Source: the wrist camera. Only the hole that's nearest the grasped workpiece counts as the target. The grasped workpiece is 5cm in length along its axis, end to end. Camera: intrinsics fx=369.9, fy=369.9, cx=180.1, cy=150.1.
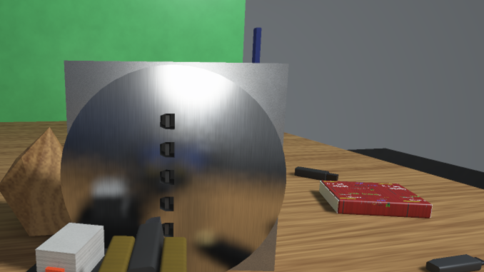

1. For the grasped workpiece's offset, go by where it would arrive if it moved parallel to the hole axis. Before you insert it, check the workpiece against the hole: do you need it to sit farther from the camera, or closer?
Closer
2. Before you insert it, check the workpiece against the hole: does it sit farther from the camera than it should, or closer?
Farther
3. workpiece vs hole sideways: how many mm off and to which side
4.0 mm, left
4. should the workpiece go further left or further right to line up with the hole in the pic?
further right
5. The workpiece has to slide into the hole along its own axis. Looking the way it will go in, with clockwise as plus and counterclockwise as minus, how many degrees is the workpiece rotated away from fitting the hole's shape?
-9°
